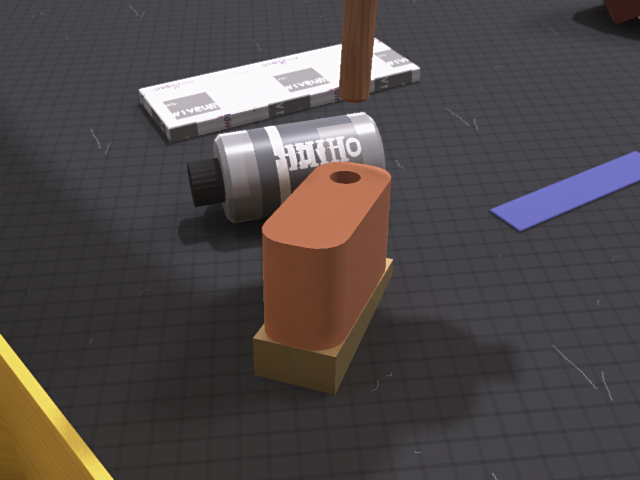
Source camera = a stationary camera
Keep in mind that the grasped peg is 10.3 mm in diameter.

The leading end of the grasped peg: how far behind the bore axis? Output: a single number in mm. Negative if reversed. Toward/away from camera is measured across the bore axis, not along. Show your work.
Tip at (353, 99), bore at (345, 177)
Gap along the axis ≈ 25.3 mm
Pushed straight in, it lands at (351, 170)
Its miss has a component of 7.3 px away from the viewer
Scale that way ≈ 1.2 px/mm
Offset = 7.3 / 1.2 = 6.1 mm
Answer: 6.1
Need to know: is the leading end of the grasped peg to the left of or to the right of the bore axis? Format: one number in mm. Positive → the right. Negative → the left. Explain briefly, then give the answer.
Tip at (353, 99), bore at (345, 177)
Gap along the axis ≈ 25.3 mm
Pushed straight in, it lands at (351, 170)
Its miss has a component of 5.7 px to the right
Scale that way ≈ 2.93 px/mm
Offset = 5.7 / 2.93 = 1.9 mm
Answer: 1.9
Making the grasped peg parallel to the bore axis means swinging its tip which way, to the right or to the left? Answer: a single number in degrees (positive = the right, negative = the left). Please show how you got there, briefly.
Tip at (353, 99)
20 mm back along its center line: (358, 38)
If it were straight, that would be at (355, 39)
The difference has a component of 2.6 px to the right
At about 3.14 px/mm, that's 2.6 / 3.14 = 0.8 mm
Its tail end leans asin(0.8 / 20) = 2° that way, so its tip points to the left
Answer: 2
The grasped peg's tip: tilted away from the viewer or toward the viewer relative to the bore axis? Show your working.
Tip at (353, 99)
20 mm back along its center line: (358, 38)
If it were straight, that would be at (355, 39)
The difference has a component of 0.9 px away from the viewer
At about 0.84 px/mm, that's 0.9 / 0.84 = 1.1 mm
Its tail end leans asin(1.1 / 20) = 3° that way, so its tip points toward the viewer
Answer: Toward
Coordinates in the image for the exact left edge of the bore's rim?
(329, 176)
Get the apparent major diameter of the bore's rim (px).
31 px
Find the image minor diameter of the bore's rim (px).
13 px
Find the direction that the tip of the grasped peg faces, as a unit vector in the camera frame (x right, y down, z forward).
[-0.06, 0.90, 0.43]
